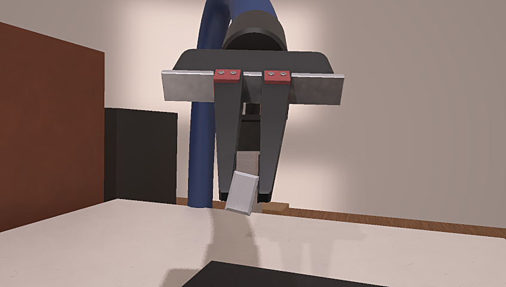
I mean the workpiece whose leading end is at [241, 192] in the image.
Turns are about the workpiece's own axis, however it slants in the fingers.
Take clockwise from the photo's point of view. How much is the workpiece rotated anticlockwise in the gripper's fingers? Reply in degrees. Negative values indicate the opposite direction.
-12
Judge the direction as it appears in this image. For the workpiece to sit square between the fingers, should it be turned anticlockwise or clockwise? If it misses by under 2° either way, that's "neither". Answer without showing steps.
Anticlockwise
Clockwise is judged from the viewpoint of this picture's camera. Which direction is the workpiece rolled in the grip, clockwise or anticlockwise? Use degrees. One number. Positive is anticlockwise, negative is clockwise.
-12
